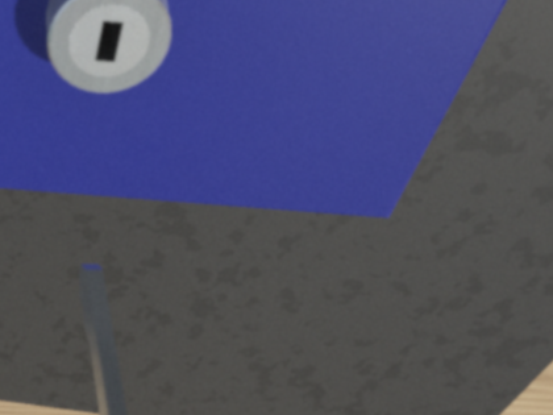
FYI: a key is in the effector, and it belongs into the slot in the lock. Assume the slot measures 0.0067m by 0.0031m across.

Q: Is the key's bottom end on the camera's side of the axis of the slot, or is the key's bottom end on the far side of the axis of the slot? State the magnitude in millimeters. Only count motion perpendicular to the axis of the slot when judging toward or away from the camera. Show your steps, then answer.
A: Tip at (88, 268), slot at (108, 41)
Gap along the axis ≈ 29.6 mm
Pushed straight in, it lands at (81, 146)
Its miss has a component of 100.2 px away from the camera
Scale that way ≈ 5.32 px/mm
Offset = 100.2 / 5.32 = 18.8 mm
So: Far side, 18.8 mm
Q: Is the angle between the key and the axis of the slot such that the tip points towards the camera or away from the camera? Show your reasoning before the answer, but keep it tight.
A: If it were straight, the key would be seen about 44° from end-on
It's seen about 49° from end-on
Its back end leans 49 - 44 = 5° away from the camera, so its tip points towards the camera
So: Towards
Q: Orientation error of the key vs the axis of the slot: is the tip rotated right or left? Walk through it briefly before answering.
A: Tip at (88, 268)
20 mm back along its center line: (105, 377)
If it were straight, that would be at (94, 371)
The difference has a component of 10.4 px right
At about 7.55 px/mm, that's 10.4 / 7.55 = 1.4 mm
Its back end leans asin(1.4 / 20) = 4° that way, so its tip points left
So: Left
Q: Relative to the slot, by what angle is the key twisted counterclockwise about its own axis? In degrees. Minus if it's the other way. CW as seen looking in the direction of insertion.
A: 1
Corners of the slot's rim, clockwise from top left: (103, 20), (123, 22), (114, 62), (94, 60)
